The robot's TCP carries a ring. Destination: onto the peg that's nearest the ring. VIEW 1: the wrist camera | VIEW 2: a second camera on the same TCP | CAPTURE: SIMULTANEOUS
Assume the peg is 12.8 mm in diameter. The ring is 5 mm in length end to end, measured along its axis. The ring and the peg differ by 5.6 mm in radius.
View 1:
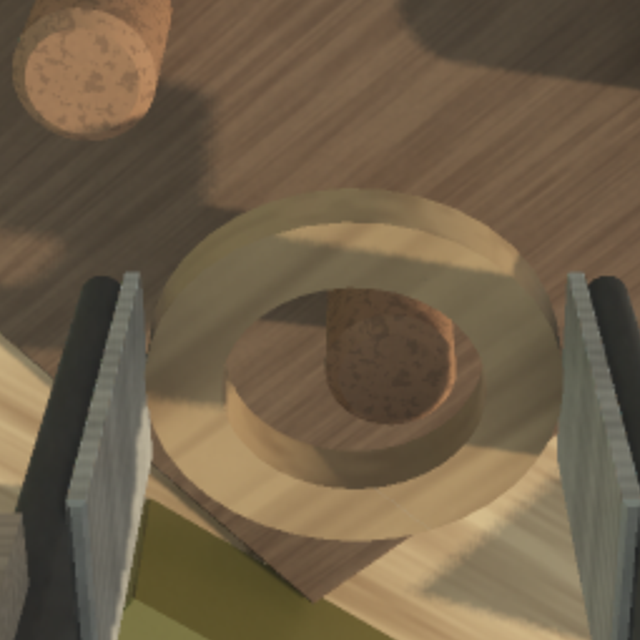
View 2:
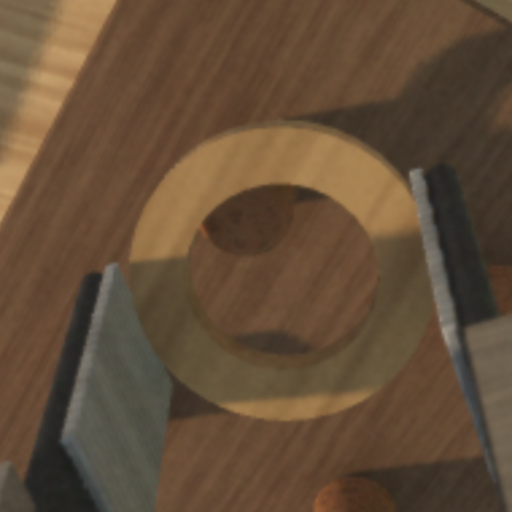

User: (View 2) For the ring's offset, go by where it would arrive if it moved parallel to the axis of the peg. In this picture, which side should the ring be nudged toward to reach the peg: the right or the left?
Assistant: It should be nudged toward the left.
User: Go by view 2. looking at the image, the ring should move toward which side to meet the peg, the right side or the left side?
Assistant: the left side
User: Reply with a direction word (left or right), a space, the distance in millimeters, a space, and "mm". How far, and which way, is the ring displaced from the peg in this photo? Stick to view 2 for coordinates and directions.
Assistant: right 5.8 mm
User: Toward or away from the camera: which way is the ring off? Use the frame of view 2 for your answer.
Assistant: Away from the camera
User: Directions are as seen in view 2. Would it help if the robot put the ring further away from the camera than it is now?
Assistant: No
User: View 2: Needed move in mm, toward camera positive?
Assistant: 4.2 mm
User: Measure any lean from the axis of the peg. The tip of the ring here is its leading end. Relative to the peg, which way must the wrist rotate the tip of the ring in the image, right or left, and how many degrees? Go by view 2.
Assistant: Left, 3 degrees
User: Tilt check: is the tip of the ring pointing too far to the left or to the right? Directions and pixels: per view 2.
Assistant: right
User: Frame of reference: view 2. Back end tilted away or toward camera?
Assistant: toward
